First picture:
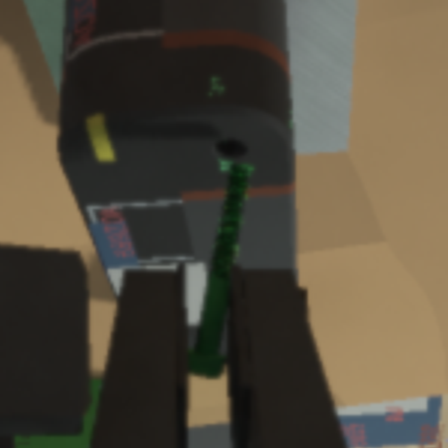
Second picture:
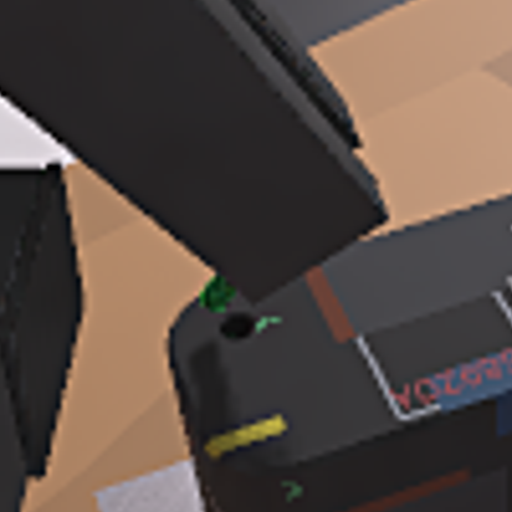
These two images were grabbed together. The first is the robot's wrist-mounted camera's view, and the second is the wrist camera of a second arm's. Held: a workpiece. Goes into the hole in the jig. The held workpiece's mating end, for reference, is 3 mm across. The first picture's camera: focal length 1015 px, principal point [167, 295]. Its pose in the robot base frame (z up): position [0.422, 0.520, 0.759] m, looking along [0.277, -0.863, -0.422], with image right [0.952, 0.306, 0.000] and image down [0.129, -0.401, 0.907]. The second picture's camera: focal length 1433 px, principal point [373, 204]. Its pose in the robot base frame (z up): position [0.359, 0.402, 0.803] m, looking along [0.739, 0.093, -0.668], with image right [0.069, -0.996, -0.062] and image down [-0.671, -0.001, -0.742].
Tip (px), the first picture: [240, 164]
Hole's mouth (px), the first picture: [229, 149]
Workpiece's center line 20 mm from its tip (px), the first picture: [208, 340]
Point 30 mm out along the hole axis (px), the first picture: [237, 400]
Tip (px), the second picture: [212, 301]
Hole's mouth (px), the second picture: [236, 325]
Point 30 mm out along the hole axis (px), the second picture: [194, 95]
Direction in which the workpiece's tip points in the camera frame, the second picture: [-0.50, 0.62, 0.61]
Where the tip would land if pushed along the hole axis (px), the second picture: [216, 322]
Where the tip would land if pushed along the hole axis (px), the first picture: [239, 139]
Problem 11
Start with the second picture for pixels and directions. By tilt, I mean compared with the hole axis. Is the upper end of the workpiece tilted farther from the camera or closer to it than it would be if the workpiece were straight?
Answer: closer
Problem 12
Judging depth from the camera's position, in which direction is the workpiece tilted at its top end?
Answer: Toward the camera's position
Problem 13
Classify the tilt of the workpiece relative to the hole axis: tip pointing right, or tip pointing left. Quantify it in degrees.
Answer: Unclear from this view: probably between 46 degrees left and 15 degrees left. A closer look or another angle would help.
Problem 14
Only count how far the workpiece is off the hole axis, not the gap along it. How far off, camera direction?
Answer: 1 mm too far from the camera.
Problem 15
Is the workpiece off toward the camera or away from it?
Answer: away
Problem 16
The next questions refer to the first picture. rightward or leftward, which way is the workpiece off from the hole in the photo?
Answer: rightward
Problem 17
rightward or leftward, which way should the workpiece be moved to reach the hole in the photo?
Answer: leftward
